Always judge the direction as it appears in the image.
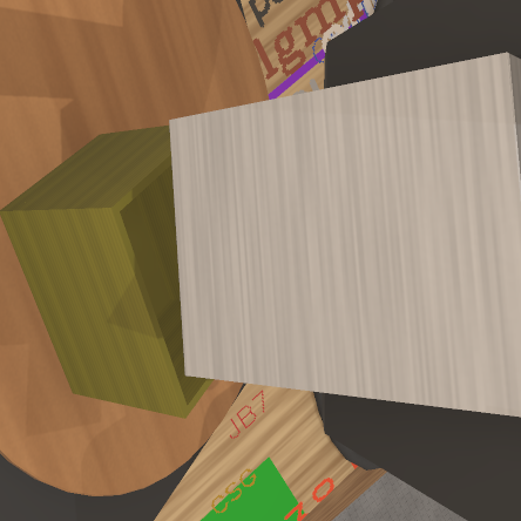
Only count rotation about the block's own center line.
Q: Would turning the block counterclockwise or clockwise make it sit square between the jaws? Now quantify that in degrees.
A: 4 deg clockwise
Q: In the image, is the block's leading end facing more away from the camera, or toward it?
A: away
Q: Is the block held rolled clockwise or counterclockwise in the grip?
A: counterclockwise
